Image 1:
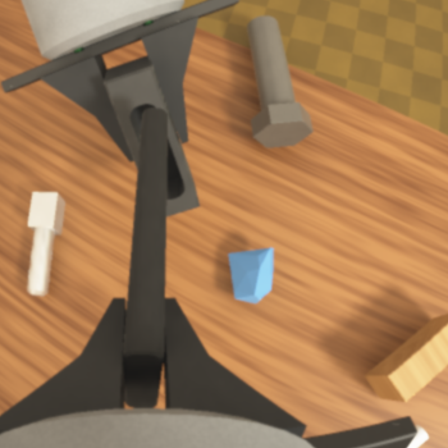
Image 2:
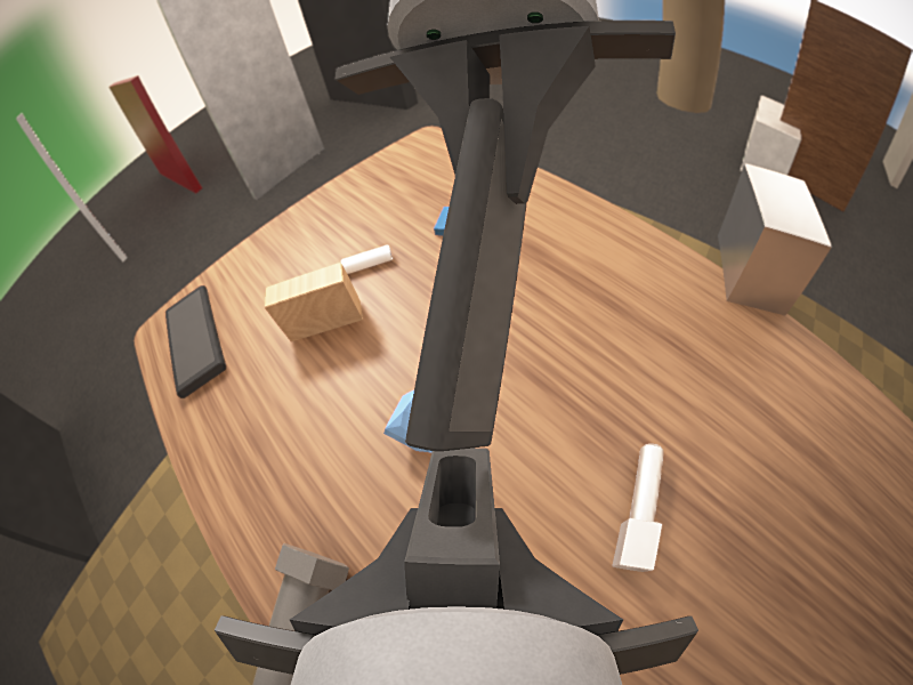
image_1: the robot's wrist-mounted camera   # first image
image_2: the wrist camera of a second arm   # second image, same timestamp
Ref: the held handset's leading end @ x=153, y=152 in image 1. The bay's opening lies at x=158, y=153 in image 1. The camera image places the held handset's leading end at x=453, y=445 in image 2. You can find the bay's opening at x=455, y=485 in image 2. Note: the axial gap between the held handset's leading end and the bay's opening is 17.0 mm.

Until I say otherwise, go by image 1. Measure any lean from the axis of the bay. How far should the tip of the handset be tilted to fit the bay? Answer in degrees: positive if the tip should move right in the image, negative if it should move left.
-4.4°

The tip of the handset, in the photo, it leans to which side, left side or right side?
right

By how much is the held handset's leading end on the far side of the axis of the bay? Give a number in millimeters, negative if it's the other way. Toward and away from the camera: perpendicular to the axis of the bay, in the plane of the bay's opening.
-8.5

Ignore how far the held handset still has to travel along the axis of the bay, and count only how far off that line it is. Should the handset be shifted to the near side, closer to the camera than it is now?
No

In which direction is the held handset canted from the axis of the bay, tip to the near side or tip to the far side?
near side

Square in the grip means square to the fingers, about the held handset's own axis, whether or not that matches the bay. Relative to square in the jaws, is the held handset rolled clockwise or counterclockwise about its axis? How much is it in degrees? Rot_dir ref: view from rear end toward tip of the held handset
1.2 degrees clockwise

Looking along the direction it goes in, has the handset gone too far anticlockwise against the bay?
No

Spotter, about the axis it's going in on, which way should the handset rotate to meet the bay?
Counterclockwise
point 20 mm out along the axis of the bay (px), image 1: x=160, y=173
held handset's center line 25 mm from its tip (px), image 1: x=151, y=196
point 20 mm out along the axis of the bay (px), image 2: x=455, y=425
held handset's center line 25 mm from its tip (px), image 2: x=468, y=358
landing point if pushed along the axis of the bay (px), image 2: x=453, y=498
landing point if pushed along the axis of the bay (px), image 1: x=152, y=136
